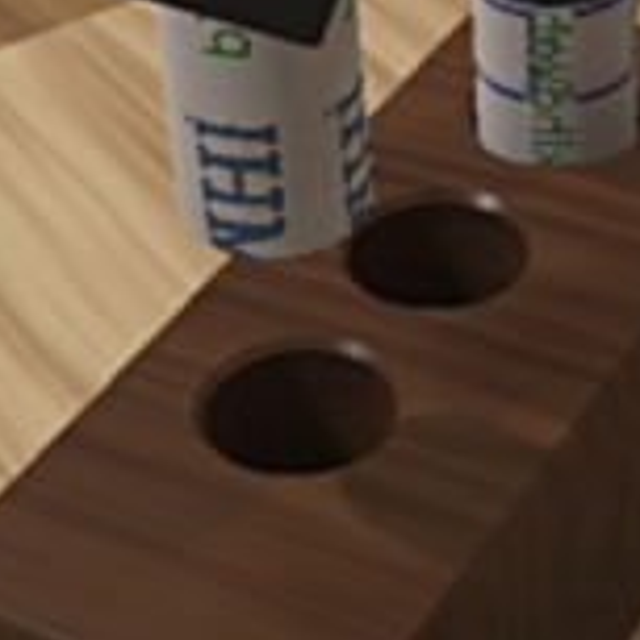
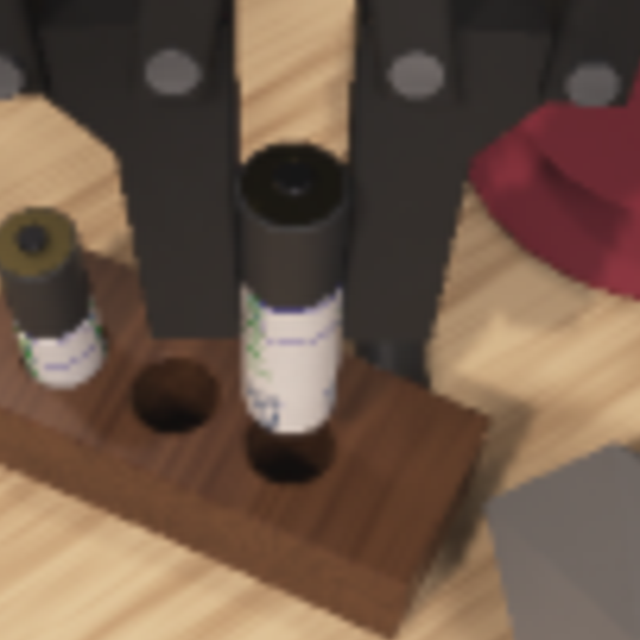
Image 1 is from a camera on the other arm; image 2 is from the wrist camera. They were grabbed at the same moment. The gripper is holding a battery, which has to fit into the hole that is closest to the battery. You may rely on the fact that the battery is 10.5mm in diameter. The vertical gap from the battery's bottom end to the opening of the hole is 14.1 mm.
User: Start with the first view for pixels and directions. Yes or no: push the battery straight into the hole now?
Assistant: Yes. It's lined up and straight, so push it straight in.
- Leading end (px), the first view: (276,205)
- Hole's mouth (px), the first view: (300,403)
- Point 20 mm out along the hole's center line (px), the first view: (272,118)
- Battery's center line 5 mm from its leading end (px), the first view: (268,130)
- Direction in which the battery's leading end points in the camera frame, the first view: [0.07, 0.82, 0.56]
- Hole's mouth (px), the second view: (290,442)
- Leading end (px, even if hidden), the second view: (290,395)
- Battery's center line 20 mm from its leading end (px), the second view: (291,311)
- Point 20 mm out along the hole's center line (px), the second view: (291,370)
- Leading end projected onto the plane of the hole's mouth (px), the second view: (289,444)
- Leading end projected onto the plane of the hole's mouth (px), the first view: (295,402)
